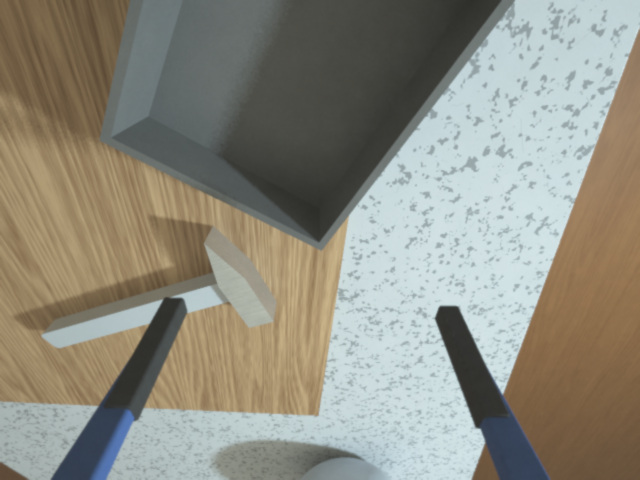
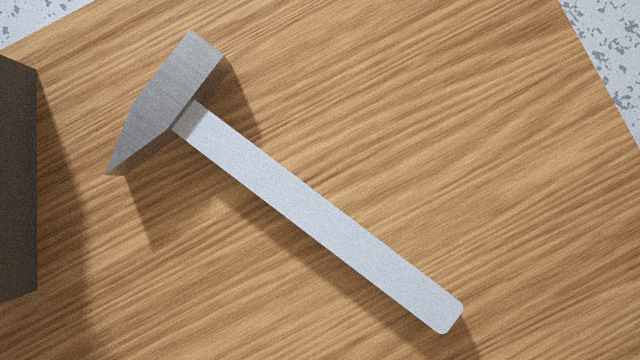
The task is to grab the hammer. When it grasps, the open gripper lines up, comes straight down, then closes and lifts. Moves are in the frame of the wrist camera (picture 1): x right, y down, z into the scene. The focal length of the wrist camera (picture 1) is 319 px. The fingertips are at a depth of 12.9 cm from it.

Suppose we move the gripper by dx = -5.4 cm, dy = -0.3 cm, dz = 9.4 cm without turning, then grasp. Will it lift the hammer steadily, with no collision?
Yes.

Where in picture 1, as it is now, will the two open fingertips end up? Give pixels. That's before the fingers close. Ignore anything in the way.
[165, 272] and [310, 277]

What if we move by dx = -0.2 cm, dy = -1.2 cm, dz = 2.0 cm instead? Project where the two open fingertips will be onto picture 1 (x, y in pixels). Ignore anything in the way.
[201, 269] and [417, 276]

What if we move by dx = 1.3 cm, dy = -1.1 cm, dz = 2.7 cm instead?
[236, 270] and [442, 277]

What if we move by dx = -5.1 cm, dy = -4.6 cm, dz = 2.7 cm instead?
[104, 198] and [311, 205]

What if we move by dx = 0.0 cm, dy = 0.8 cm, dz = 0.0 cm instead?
[186, 325] and [436, 332]

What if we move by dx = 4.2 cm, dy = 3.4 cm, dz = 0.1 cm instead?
[292, 387] and [538, 394]

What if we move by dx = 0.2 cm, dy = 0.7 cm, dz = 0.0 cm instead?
[191, 323] and [441, 329]

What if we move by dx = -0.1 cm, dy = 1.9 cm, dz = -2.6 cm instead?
[151, 379] and [463, 386]
